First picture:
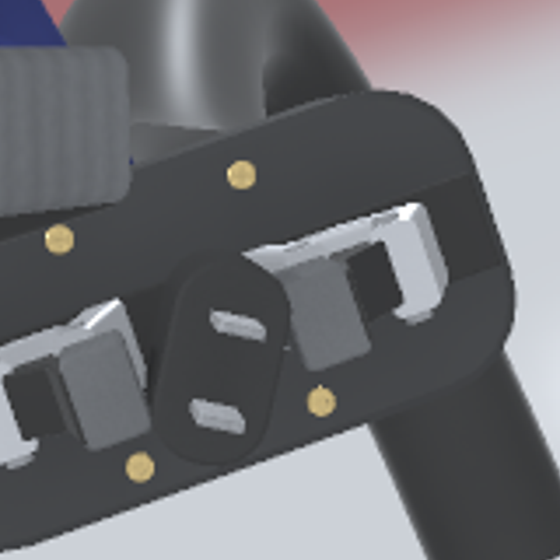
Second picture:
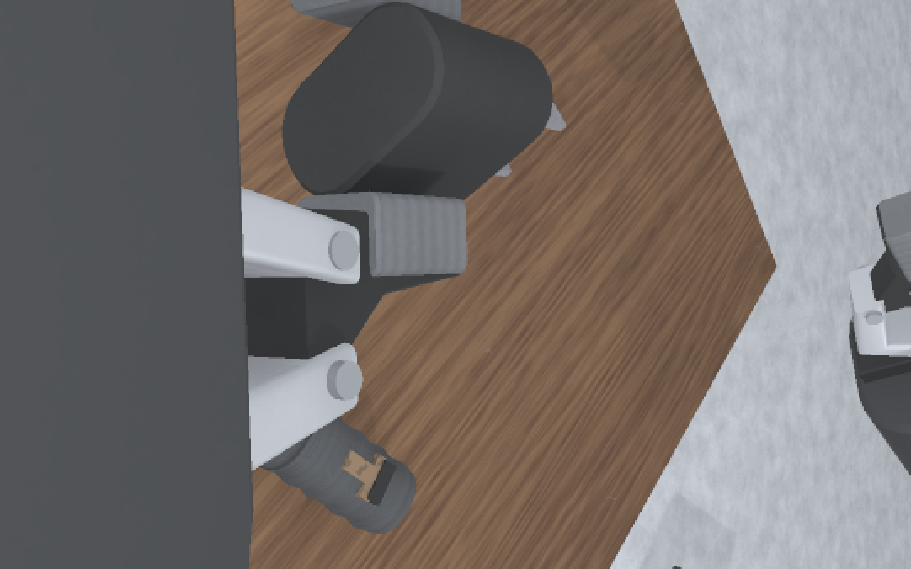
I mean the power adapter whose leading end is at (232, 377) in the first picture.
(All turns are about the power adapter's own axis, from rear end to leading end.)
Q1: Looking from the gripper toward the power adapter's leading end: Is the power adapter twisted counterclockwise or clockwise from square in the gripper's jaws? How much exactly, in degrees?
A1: counterclockwise, 32°
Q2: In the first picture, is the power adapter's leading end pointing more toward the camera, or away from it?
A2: toward
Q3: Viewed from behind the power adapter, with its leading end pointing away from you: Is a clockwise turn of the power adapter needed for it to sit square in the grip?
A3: yes
